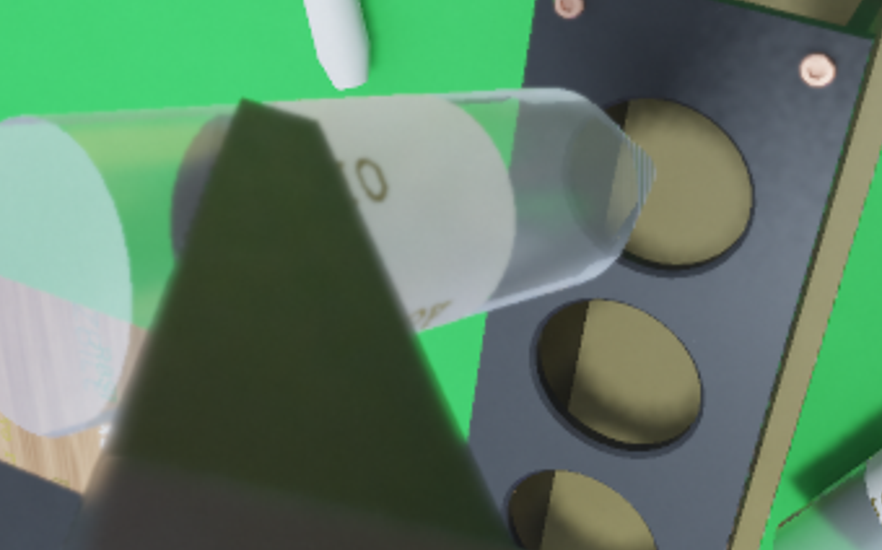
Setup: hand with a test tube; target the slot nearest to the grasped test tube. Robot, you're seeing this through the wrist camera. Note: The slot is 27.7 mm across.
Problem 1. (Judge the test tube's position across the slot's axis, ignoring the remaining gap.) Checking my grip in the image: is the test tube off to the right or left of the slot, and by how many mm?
Left, 2.2 mm
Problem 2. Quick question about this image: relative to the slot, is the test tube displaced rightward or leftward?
It's displaced leftward.
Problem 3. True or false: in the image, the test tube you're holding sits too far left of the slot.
True
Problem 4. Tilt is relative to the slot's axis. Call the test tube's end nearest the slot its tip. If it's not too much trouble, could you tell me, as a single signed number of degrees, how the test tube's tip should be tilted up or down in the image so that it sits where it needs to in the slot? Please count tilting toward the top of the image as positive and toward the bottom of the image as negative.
+15°
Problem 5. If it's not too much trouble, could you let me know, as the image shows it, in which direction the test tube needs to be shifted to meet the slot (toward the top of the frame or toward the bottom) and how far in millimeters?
Toward the bottom of the frame, 3.5 mm
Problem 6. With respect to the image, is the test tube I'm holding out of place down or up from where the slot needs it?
up
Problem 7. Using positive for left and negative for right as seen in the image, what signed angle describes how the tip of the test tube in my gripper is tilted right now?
-12°
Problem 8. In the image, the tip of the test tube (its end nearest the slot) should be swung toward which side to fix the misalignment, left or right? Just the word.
left
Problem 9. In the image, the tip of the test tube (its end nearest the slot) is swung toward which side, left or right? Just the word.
right
